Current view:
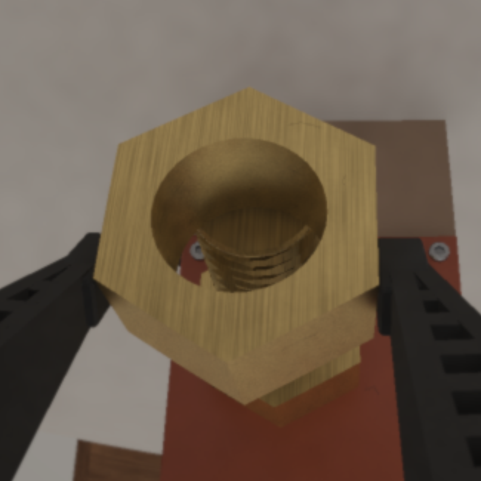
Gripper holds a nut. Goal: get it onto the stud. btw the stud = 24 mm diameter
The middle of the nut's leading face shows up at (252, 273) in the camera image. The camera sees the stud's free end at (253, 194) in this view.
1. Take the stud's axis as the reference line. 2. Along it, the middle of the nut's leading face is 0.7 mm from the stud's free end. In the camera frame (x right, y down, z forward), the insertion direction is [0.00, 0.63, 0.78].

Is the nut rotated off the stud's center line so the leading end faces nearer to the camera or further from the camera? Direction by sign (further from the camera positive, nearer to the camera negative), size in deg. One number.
0
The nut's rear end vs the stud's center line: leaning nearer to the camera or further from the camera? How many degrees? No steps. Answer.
0 degrees
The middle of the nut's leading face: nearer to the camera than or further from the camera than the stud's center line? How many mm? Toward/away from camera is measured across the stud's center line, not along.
nearer, 15.1 mm
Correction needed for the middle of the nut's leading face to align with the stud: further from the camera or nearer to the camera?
further
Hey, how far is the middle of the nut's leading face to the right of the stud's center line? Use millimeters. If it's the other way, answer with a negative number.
-2.9
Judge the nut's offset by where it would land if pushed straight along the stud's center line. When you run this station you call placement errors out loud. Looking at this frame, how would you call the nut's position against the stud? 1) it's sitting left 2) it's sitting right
1
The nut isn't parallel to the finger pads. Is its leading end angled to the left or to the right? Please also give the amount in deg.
0 degrees
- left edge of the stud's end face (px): (192, 206)
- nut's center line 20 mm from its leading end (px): (238, 212)
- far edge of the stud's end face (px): (243, 143)
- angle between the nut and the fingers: 48 degrees
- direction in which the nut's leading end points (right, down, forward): [0.00, 0.64, 0.77]
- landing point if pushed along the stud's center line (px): (253, 275)
